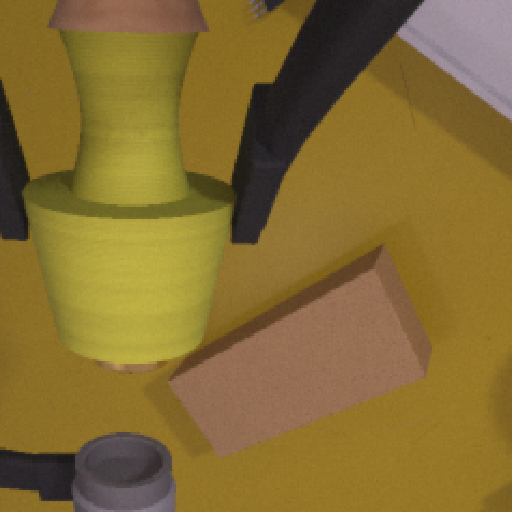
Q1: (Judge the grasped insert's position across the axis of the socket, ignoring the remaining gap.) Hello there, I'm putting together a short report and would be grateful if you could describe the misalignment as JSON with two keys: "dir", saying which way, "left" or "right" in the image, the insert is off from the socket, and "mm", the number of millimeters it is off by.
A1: {"dir": "right", "mm": 2}
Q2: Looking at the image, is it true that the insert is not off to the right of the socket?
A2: No
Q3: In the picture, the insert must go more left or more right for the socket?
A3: More left
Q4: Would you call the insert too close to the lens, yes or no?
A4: No
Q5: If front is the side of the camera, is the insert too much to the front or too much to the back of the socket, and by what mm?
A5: Too much to the back, 11 mm.
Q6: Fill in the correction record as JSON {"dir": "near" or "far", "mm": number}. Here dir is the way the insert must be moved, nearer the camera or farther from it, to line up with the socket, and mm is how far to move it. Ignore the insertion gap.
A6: {"dir": "near", "mm": 11}
